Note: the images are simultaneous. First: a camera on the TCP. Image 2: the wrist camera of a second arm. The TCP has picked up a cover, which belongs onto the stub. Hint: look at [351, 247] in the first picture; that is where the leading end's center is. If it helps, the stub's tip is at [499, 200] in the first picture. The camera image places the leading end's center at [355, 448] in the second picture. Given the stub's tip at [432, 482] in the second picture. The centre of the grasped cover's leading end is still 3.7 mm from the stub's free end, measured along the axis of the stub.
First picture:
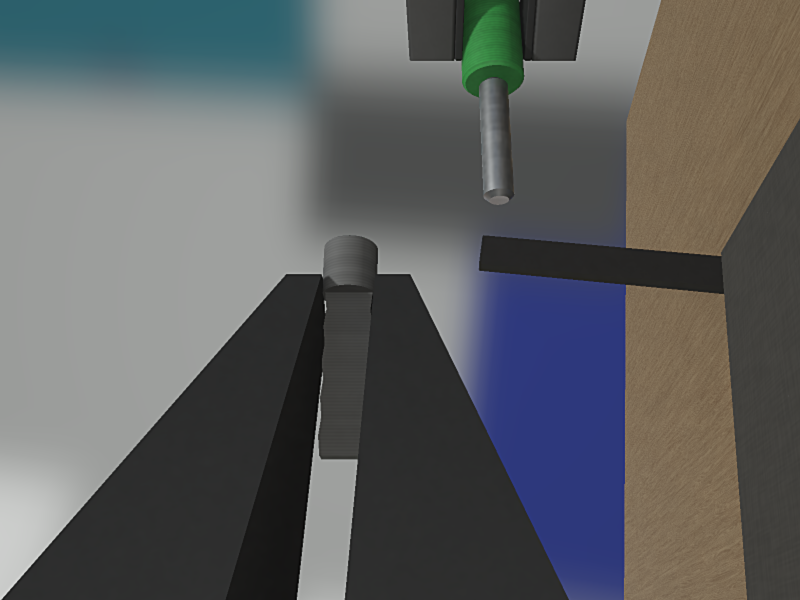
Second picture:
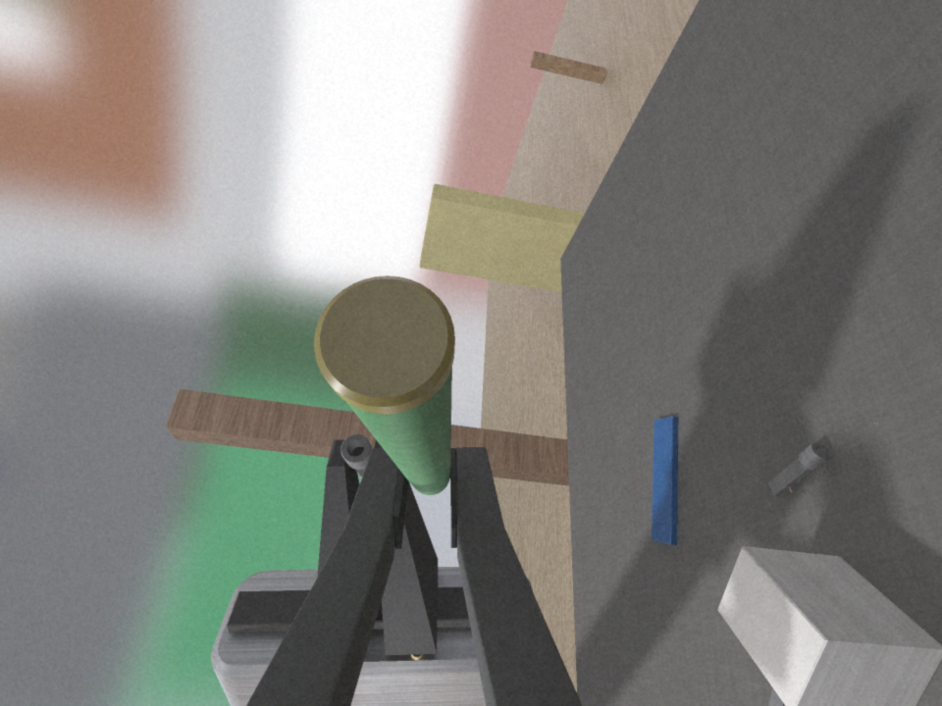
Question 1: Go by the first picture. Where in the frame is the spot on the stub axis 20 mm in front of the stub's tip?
[504, 314]

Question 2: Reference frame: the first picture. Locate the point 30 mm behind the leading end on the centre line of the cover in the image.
[345, 408]

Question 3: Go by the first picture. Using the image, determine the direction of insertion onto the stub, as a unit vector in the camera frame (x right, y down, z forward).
[0.00, -0.95, 0.32]

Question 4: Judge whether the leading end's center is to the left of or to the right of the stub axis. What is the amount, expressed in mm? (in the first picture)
Left, 26.0 mm

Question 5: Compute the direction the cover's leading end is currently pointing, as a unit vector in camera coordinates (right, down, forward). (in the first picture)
[0.00, -0.91, 0.41]

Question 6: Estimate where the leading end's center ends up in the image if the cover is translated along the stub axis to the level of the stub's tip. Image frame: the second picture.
[353, 446]

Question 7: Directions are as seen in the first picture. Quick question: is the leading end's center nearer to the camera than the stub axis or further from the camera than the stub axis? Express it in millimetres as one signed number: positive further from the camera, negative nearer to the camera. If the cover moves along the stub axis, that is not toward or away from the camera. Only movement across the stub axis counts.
10.7

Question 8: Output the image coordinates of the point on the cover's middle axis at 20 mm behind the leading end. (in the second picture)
[364, 462]

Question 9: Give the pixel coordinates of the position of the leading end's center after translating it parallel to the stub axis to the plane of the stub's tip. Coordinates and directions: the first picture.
[351, 228]

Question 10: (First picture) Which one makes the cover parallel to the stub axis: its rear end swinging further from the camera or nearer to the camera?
Further

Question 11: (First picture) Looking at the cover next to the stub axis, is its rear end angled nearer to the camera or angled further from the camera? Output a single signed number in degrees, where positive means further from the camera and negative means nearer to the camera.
-6

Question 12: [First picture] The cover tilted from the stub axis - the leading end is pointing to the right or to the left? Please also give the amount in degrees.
0°

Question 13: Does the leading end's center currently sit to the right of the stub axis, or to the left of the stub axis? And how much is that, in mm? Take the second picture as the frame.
Left, 25.7 mm

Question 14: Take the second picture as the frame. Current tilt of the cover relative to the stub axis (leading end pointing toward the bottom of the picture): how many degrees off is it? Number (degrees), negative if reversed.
-6
